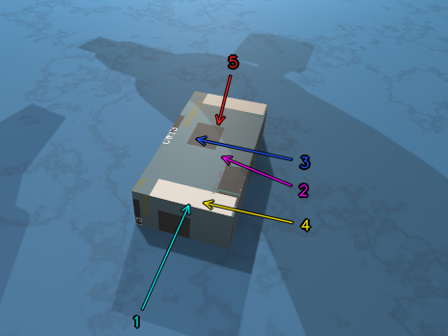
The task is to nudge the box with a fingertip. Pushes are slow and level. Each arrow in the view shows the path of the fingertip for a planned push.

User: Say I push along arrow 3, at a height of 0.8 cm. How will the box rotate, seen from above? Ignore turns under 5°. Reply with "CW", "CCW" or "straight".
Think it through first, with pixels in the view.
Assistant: The push goes from (291, 159) to (197, 139).
In the view, it goes mostly left.
The center of mass is at (209, 157).
The push's line passes above the center of mass.
Pushing left, above the center of mass, turns it counterclockwise.
Answer: CCW
